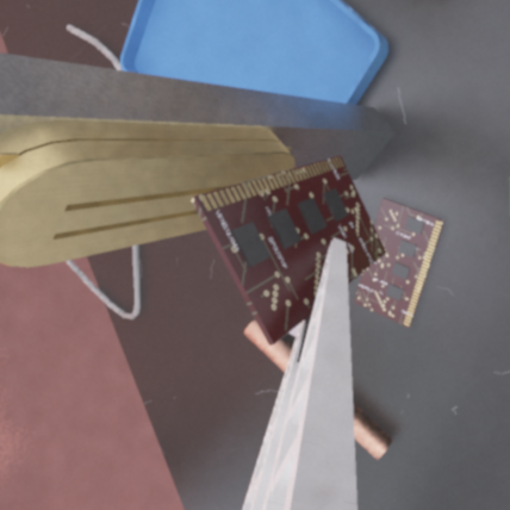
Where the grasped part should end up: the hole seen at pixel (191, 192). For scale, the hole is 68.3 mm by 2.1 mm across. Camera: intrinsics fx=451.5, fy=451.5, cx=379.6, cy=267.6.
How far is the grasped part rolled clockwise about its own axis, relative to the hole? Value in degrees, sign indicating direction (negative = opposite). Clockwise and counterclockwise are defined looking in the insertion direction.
-2
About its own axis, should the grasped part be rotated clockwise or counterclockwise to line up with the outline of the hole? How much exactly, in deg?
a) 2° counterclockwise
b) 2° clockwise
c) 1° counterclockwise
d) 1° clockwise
b
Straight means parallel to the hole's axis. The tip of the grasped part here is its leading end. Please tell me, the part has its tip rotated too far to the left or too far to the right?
Too far to the right.
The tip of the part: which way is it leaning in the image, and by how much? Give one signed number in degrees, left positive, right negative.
-14°
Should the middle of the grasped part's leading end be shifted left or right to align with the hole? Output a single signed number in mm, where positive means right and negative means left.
-23.1
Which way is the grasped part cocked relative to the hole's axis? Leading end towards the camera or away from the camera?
Towards
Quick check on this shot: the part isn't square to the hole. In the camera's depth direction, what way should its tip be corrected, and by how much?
Away from the camera, 18°
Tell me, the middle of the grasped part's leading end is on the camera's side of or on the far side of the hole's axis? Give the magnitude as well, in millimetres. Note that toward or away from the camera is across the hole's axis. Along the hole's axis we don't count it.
0.5 mm to the far side
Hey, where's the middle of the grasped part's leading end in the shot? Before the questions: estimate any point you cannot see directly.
[281, 171]
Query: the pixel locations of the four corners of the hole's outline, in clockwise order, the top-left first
[71, 204], [269, 180], [266, 185], [68, 211]
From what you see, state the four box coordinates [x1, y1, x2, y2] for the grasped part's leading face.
[194, 155, 338, 197]
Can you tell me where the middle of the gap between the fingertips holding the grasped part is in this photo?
[329, 263]
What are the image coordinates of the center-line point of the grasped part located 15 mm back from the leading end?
[305, 219]
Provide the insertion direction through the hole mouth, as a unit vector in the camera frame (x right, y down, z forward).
[-0.66, -0.75, 0.12]
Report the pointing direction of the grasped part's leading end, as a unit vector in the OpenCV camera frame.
[-0.42, -0.89, -0.16]
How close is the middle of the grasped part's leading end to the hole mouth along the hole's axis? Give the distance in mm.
11.6 mm
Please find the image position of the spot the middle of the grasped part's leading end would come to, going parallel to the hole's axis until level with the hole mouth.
[256, 142]
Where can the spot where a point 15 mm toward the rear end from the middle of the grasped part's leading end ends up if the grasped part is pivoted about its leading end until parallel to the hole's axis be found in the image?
[315, 210]
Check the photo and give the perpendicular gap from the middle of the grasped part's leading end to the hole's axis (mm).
23.1
